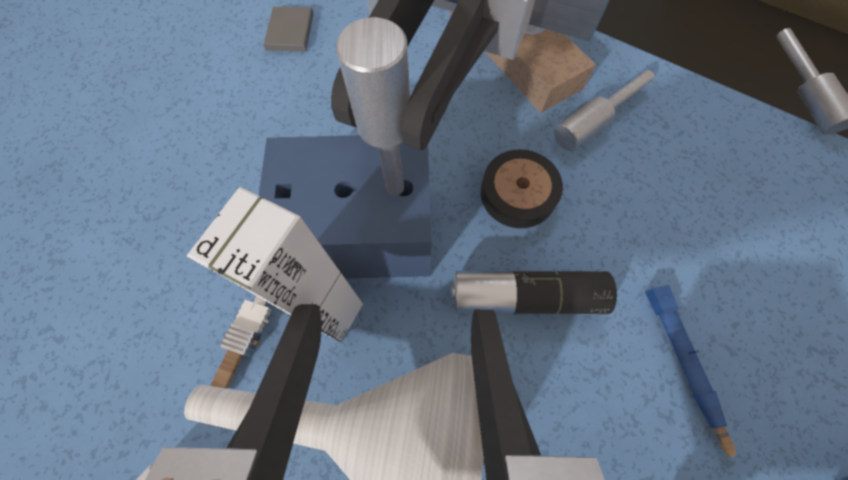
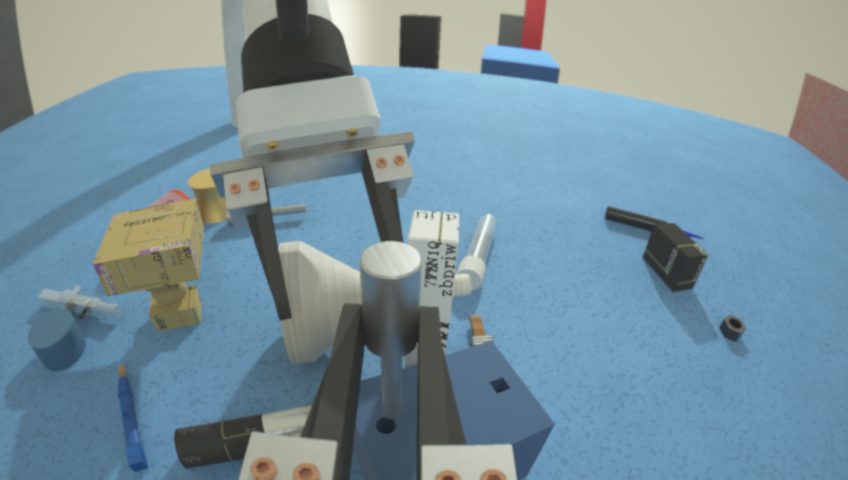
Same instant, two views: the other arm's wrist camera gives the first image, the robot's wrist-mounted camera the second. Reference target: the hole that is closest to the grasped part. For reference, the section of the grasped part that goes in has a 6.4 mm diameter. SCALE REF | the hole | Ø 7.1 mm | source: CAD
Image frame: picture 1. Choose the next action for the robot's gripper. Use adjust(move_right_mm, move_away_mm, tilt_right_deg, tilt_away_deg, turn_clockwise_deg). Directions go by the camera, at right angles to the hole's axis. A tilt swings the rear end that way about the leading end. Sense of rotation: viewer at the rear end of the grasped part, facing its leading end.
adjust(3.2, 1.7, 0, 1, 0)
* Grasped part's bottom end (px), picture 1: (395, 187)
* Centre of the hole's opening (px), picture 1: (404, 188)
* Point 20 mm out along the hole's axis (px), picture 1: (400, 158)
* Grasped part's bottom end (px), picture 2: (392, 411)
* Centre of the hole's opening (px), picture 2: (386, 425)
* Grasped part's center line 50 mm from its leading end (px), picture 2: (390, 301)
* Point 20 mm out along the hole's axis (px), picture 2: (384, 391)
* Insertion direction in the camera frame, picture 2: [-0.04, 0.84, 0.54]
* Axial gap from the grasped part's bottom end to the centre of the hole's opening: 4.3 mm
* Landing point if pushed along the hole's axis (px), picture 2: (392, 418)
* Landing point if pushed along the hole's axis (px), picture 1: (395, 193)

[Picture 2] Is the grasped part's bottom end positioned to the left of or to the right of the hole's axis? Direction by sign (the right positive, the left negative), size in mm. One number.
2.2

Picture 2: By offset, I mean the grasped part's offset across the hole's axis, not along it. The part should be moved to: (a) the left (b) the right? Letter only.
a
